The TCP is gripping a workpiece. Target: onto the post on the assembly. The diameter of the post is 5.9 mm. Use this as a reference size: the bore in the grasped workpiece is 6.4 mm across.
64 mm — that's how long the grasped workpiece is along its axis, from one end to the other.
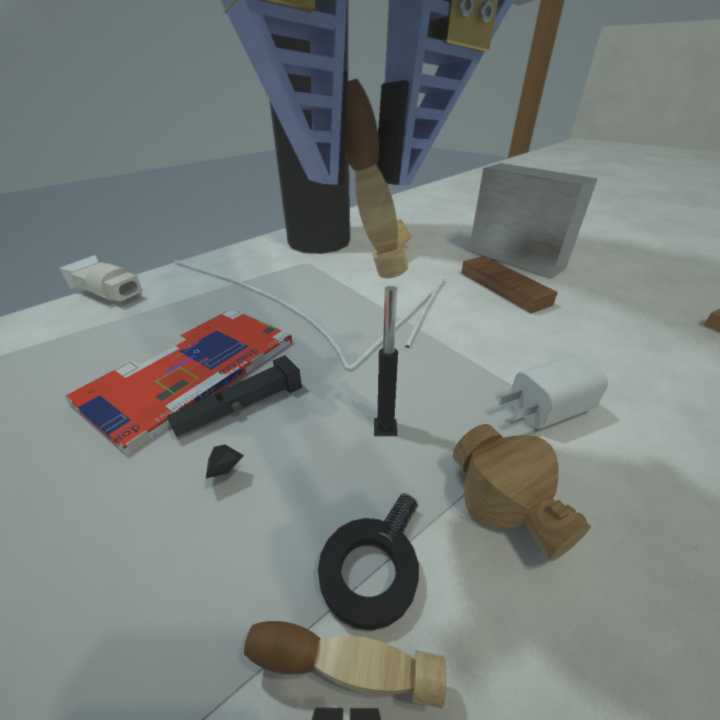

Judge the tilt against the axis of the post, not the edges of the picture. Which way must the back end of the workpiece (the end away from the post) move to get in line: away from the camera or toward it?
Away from the camera
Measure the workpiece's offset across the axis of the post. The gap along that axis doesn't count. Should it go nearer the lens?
No
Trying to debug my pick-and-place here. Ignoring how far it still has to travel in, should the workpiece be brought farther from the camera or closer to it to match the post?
Farther
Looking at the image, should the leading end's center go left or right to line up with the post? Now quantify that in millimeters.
Left, 0.6 mm
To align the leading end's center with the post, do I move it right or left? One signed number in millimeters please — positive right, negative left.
-0.6
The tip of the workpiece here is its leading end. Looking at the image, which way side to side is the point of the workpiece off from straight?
Right
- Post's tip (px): (391, 288)
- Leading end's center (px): (393, 270)
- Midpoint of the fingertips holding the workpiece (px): (360, 182)
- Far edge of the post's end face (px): (391, 285)
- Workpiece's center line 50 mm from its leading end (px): (357, 135)
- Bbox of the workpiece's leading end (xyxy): [378, 261, 408, 278]
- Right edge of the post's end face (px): (397, 288)
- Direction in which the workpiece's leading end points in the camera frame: [0.29, 0.72, 0.63]
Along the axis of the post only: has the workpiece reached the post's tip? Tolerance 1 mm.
No
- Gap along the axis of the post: 13.6 mm
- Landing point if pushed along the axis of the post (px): (392, 301)
